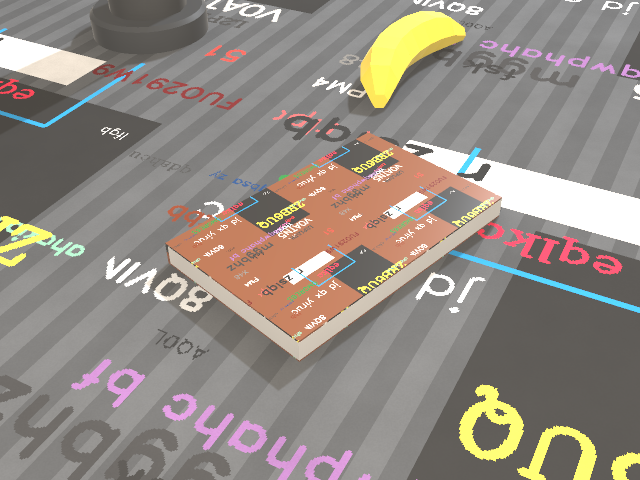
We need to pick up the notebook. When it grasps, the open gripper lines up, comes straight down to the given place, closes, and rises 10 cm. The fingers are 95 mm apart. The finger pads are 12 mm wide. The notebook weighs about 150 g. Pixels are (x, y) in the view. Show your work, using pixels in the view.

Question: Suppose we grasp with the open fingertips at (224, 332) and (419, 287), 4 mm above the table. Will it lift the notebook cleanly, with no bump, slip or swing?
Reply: Way in: clear.
The fingers overlap it by 9 mm from their tips.
They meet a corner or a slope.
That's too steep for friction to hold.
Answer: No.
